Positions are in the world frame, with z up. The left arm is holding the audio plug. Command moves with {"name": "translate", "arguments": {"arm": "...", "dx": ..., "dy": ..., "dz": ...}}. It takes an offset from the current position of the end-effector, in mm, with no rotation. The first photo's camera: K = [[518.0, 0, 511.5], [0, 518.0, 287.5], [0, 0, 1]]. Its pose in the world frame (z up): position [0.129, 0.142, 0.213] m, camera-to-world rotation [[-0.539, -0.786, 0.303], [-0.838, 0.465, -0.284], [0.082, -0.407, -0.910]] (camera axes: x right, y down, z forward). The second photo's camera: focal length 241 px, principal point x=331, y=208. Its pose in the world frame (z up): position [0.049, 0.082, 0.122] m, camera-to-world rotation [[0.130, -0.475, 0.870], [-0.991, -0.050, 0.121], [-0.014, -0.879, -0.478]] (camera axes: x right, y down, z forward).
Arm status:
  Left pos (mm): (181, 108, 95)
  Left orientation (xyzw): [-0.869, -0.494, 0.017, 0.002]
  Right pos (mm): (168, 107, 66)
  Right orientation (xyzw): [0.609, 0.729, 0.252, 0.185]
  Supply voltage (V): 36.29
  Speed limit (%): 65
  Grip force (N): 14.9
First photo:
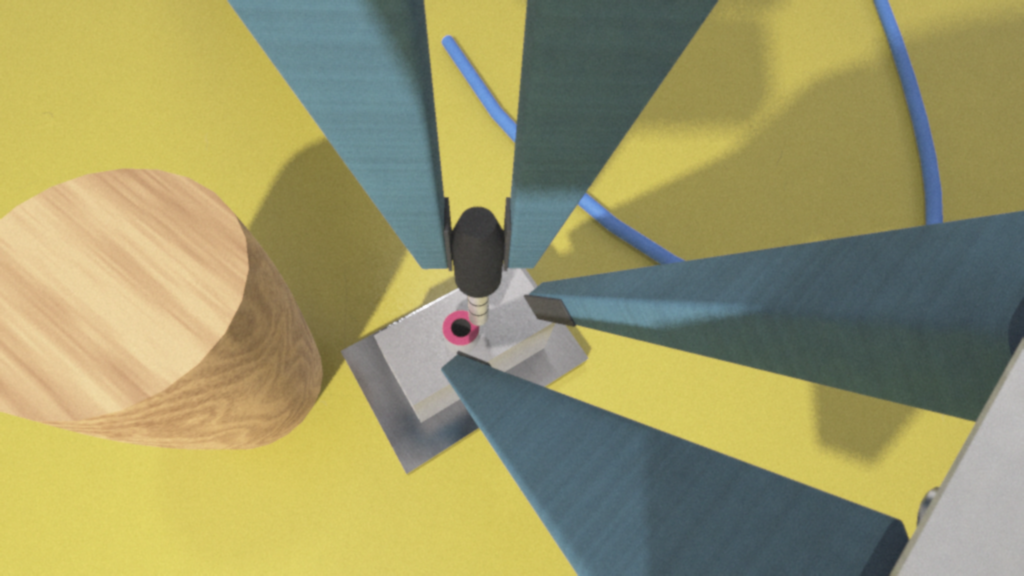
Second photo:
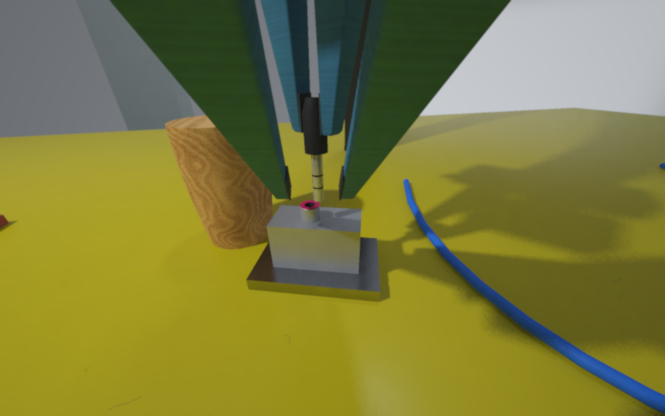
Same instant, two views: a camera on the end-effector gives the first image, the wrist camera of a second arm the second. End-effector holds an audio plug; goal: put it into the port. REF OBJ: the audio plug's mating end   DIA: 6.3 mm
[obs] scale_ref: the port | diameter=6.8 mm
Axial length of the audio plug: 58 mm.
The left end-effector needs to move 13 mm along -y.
{"name": "translate", "arguments": {"arm": "left", "dx": 0, "dy": -13, "dz": 0}}
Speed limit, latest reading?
65%
